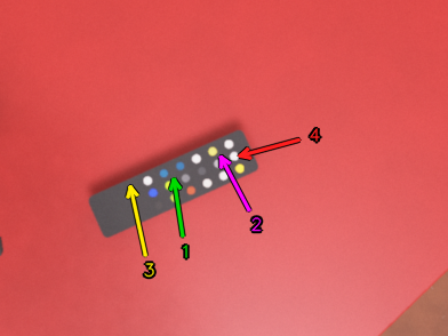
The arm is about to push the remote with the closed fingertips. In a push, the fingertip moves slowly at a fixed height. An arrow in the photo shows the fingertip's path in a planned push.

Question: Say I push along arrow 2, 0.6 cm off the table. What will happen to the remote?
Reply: It slides, and turns counterclockwise by about 20° (seen from above).
